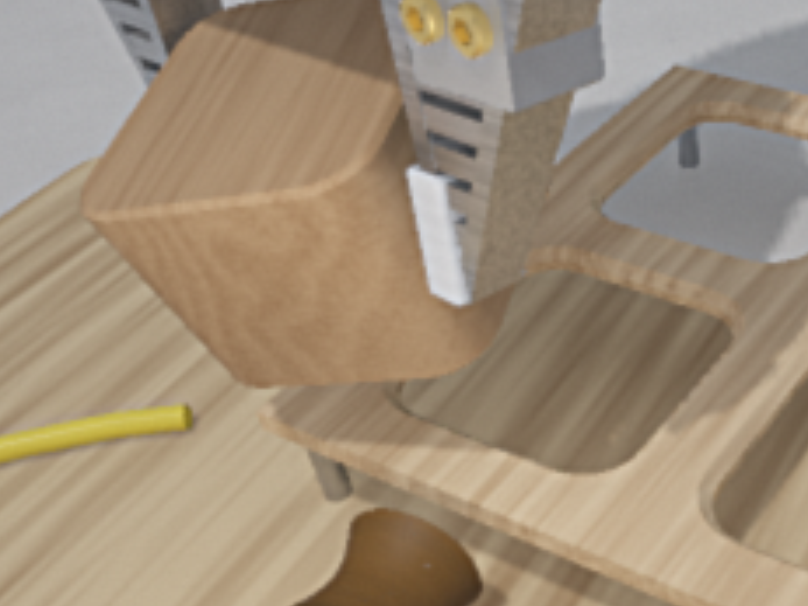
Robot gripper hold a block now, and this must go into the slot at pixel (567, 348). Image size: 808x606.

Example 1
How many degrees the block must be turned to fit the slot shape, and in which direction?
18° clockwise
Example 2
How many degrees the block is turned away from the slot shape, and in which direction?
18° counterclockwise
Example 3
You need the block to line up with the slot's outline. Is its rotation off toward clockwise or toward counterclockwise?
It's off toward counterclockwise.
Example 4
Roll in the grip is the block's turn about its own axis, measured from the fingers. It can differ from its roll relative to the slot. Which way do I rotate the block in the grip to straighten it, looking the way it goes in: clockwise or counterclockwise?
clockwise
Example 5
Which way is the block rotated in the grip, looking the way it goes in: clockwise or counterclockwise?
counterclockwise
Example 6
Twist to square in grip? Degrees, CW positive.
+29°
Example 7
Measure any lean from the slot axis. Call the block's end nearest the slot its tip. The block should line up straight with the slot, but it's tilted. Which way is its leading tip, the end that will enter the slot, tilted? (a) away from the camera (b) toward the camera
a
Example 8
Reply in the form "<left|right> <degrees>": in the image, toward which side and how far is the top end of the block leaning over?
left 15
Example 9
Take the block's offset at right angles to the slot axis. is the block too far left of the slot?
yes
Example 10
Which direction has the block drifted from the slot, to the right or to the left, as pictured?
It has drifted to the left.
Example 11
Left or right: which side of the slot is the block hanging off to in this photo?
left
